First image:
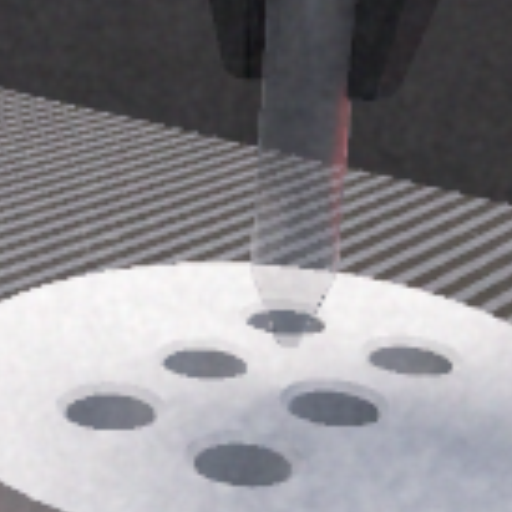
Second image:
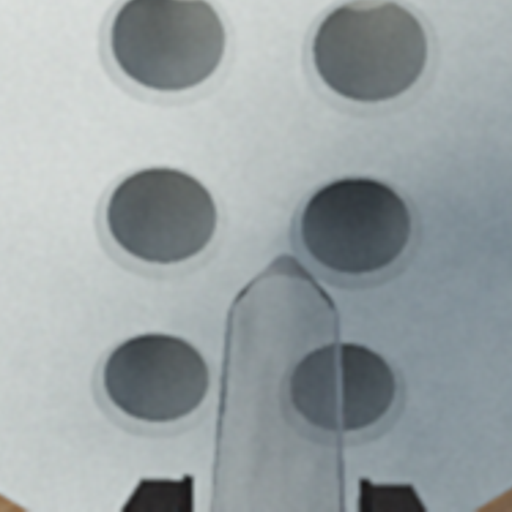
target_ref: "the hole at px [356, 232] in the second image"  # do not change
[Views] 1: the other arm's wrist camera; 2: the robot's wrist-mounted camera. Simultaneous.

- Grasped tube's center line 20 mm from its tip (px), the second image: [281, 386]

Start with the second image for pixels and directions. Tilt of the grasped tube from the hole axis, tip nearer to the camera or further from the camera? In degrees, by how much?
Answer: 0°

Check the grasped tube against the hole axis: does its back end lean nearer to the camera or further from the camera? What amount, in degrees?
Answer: 0°

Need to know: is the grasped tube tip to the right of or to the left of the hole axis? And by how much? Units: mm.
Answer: 7.9 mm left

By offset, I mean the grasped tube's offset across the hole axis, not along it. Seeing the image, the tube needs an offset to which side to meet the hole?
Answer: The right

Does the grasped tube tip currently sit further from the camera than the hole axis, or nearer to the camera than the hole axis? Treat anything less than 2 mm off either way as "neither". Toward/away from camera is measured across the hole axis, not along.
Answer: neither
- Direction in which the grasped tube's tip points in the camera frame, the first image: [-0.01, 0.92, 0.39]
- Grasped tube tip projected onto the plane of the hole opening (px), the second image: [285, 232]
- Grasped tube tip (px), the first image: [287, 343]
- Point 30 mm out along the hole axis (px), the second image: [367, 410]
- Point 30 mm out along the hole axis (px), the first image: [355, 193]
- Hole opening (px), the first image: [334, 401]
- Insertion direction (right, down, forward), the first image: [-0.01, 0.92, 0.39]
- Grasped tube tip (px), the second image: [285, 265]
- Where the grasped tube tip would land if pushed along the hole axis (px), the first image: [284, 386]
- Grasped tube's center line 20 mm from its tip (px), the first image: [298, 206]
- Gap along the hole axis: 6.5 mm

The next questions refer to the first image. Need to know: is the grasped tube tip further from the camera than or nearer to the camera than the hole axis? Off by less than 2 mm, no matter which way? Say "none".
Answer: Further

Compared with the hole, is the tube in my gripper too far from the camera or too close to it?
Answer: It's too far from the camera.
